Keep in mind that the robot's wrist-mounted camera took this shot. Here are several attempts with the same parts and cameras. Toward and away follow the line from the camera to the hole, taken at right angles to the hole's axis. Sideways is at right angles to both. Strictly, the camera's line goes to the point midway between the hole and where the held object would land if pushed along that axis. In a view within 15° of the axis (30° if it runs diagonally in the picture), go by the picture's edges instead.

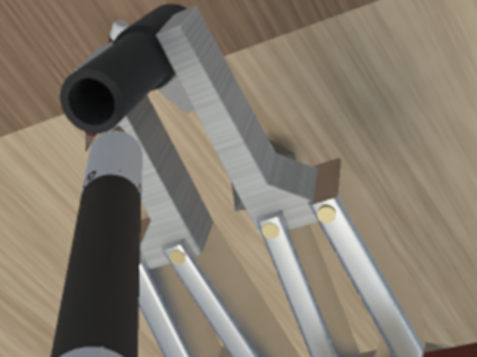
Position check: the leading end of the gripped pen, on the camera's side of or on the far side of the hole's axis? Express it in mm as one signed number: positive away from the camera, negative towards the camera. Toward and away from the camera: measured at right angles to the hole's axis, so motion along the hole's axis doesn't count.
-1.1

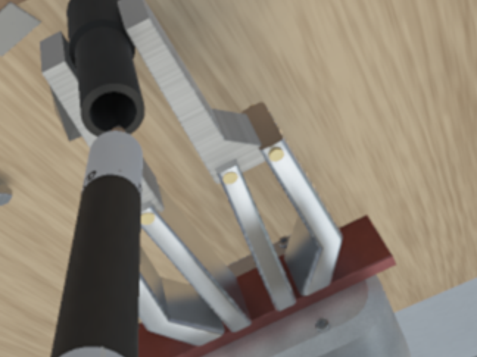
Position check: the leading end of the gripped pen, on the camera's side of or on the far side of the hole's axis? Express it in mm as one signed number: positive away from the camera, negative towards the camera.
-2.0

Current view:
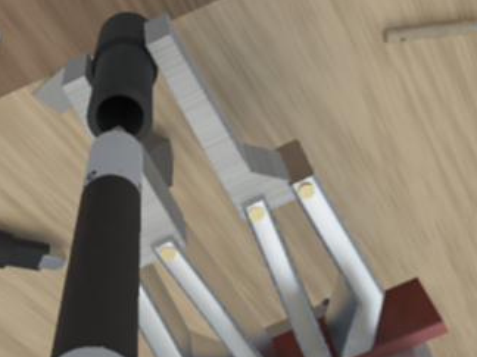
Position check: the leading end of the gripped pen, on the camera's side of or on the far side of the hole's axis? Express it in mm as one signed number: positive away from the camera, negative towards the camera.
0.0
